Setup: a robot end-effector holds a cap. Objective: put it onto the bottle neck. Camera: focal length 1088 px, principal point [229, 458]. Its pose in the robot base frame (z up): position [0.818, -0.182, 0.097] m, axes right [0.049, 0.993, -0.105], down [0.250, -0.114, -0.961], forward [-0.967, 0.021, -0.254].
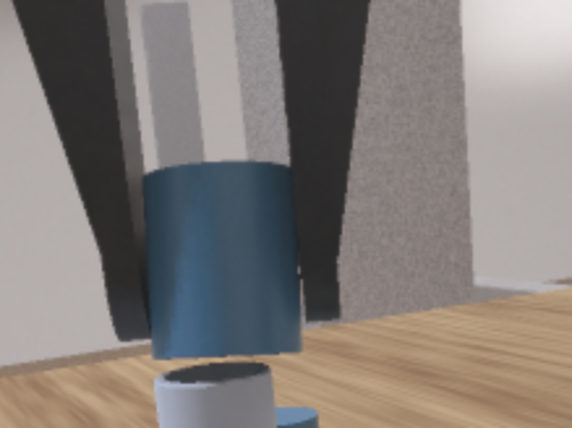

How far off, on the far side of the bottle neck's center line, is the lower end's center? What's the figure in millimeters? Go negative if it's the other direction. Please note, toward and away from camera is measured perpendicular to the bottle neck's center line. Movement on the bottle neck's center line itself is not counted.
0.7

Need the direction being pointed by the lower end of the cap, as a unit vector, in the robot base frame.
[0.16, -0.06, -0.98]

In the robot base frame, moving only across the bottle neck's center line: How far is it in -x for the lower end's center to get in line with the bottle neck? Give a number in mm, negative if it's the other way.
-0.6

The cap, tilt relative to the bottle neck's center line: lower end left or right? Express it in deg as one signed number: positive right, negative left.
-3

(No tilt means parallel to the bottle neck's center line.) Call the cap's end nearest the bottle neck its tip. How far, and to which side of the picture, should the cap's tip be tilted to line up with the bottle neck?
3° to the right

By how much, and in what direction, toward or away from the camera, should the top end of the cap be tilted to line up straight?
10° toward the camera

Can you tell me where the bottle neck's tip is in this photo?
[212, 372]

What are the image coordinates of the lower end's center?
[227, 356]

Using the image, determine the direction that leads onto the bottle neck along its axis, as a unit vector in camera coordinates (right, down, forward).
[0.11, 0.96, 0.25]

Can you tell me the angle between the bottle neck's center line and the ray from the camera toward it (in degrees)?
80 degrees

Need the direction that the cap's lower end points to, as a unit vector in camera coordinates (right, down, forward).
[0.05, 0.99, 0.09]

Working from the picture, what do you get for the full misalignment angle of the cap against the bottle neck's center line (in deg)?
10 degrees
